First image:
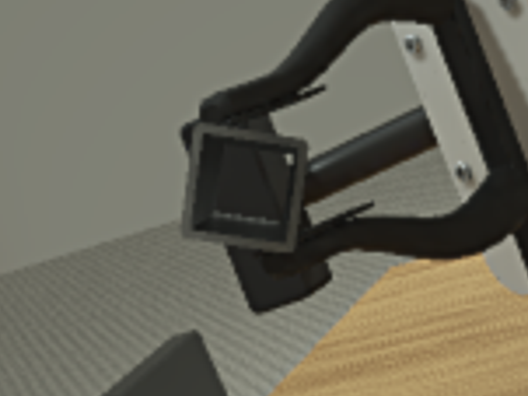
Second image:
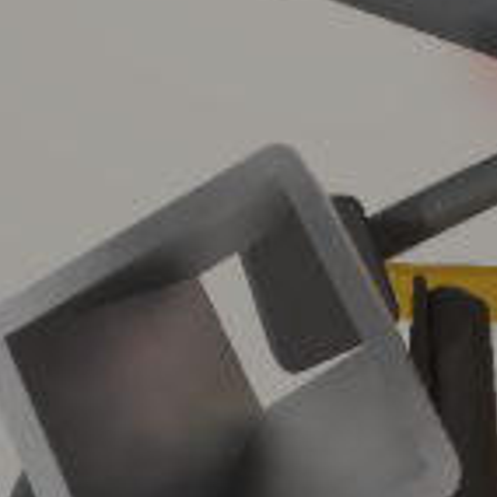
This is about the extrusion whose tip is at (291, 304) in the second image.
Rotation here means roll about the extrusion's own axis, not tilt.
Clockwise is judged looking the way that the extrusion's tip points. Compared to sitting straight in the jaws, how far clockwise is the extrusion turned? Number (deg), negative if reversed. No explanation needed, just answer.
-31

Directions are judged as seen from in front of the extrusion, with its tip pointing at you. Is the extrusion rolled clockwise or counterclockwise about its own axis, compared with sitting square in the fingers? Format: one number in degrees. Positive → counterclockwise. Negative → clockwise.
-31
